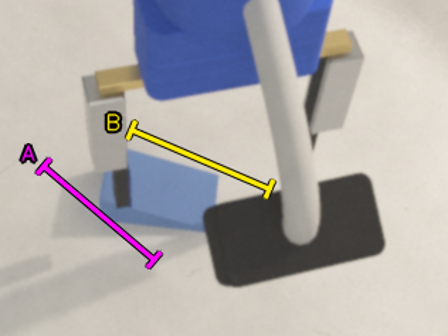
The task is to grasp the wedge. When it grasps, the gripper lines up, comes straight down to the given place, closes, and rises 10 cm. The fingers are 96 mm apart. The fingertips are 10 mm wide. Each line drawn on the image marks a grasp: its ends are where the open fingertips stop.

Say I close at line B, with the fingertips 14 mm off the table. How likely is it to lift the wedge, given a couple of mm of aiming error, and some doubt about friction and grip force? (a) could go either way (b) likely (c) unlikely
c
